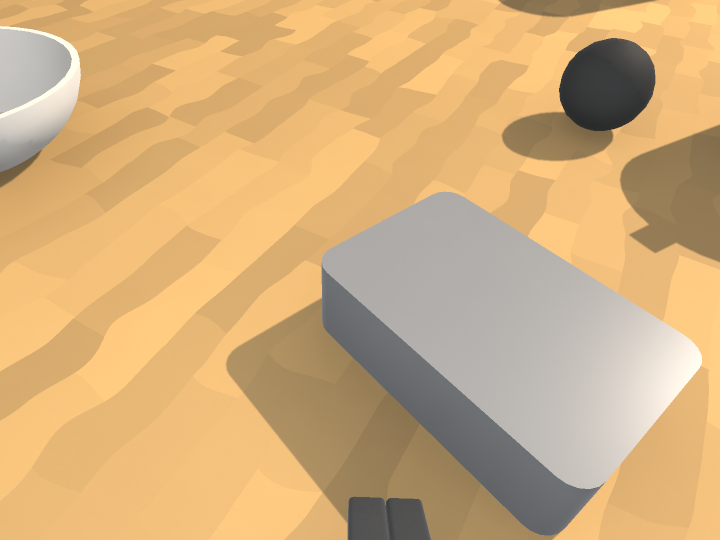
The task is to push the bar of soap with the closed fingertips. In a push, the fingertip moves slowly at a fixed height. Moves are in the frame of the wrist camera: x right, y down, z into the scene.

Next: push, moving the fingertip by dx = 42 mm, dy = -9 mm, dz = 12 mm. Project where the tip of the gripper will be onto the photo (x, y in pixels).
(549, 456)

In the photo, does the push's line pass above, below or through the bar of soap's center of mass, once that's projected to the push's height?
Below it

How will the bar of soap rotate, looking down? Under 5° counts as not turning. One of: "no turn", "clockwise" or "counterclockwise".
counterclockwise
